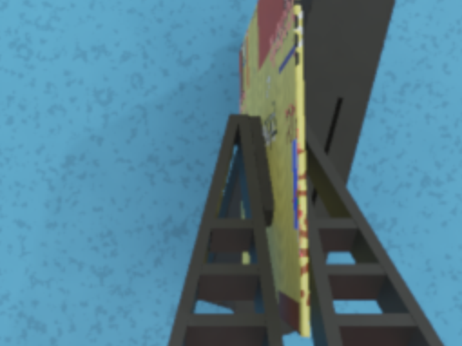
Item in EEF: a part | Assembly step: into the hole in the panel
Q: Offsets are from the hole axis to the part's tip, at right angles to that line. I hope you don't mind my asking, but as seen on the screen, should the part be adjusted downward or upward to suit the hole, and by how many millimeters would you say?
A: Downward, 7.7 mm

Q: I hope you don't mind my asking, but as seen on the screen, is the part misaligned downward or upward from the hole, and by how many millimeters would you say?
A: Upward, 7.7 mm

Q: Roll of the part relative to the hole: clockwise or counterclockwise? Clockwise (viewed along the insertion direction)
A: Counterclockwise

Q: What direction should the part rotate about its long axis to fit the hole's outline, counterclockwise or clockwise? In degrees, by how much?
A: Clockwise, 16°

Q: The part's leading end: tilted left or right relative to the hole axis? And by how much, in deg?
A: Right, 3°

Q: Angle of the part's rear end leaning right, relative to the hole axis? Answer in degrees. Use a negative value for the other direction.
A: -3
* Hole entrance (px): (312, 201)
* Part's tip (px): (242, 166)

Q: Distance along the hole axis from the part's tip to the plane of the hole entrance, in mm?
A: Unclear from nearly end-on: roughly 10 to 31 mm. A side view would help.
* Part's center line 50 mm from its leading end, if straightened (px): (282, 146)
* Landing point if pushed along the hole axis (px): (235, 170)
